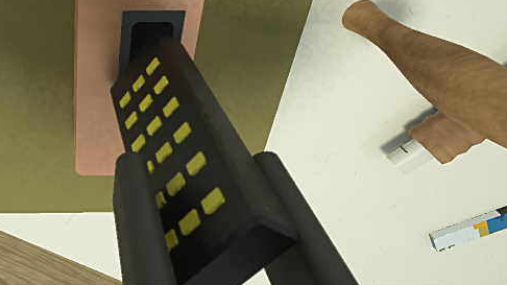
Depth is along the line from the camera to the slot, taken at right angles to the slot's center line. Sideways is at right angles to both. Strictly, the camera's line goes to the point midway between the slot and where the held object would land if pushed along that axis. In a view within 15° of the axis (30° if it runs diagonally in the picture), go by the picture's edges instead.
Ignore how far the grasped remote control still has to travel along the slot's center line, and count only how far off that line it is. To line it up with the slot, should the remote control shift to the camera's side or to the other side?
the camera's side

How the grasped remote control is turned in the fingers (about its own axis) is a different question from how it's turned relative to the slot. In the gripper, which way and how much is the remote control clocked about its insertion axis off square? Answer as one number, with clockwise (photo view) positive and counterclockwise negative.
32.0°

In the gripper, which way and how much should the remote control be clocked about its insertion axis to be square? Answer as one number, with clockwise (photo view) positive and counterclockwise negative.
-32.0°

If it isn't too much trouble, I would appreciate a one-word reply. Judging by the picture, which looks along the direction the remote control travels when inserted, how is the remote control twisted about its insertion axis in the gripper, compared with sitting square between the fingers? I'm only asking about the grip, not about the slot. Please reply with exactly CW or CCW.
CW

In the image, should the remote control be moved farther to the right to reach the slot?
Yes

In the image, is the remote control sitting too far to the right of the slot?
No

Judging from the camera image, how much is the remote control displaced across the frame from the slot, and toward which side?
2.1 mm toward the left

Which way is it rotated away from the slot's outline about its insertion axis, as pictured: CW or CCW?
CW

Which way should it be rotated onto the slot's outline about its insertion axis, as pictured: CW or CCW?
CCW

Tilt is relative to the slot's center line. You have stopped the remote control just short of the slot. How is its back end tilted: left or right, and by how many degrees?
Right, 1.6°

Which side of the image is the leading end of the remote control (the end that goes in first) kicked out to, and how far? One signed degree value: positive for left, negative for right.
1.6°
